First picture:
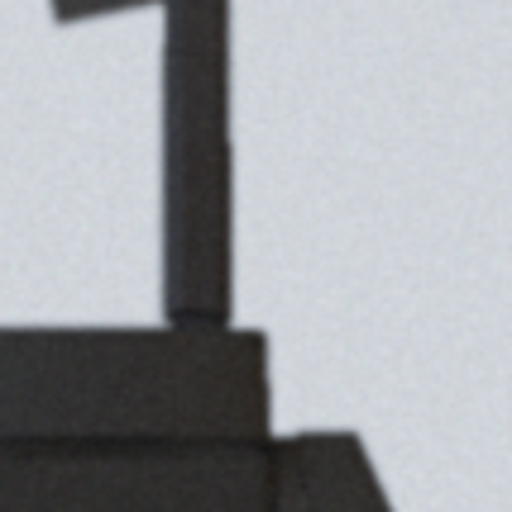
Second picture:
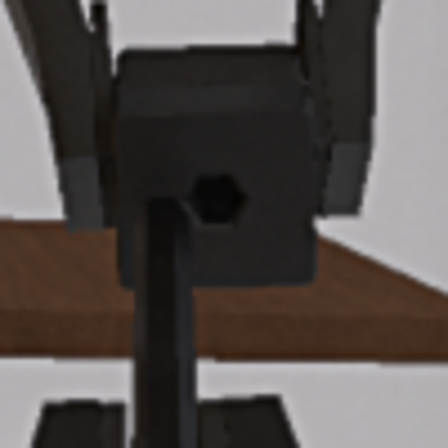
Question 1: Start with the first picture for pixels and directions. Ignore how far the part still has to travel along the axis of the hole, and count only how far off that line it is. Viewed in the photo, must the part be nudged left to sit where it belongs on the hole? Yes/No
Yes

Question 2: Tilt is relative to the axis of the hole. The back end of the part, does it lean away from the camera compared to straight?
Yes

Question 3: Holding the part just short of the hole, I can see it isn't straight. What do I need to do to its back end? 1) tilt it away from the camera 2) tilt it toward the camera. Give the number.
2
